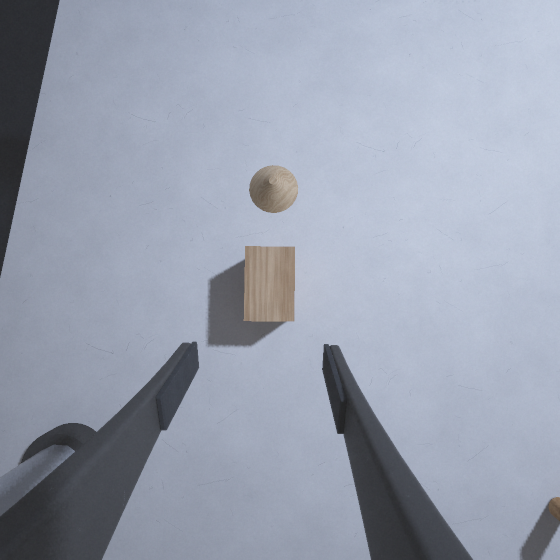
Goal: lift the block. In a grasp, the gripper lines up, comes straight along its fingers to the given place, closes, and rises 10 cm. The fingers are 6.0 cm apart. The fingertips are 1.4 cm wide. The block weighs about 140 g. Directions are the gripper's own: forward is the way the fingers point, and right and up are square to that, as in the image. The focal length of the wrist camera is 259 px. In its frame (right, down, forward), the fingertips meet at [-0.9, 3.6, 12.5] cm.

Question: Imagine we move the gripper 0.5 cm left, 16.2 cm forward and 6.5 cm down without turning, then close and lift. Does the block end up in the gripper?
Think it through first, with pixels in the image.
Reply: Open fingertips: [242, 326] and [294, 327]
Their height above the table: 2.1 cm
Way in: clear.
Between the pads: nothing. They close 0.3 cm to the side of it.
Answer: No
